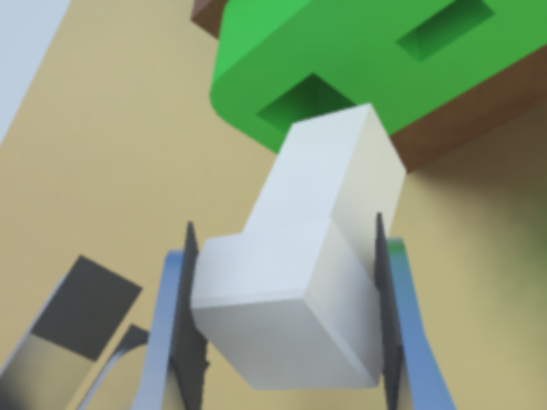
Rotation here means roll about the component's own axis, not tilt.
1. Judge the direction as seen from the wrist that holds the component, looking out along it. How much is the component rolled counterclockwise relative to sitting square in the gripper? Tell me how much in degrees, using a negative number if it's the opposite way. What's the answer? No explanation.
27
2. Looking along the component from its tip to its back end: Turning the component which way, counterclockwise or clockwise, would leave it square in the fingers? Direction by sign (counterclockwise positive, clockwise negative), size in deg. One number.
27
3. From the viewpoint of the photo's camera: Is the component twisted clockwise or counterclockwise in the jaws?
counterclockwise
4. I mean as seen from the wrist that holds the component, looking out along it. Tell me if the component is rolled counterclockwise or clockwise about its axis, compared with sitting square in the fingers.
counterclockwise
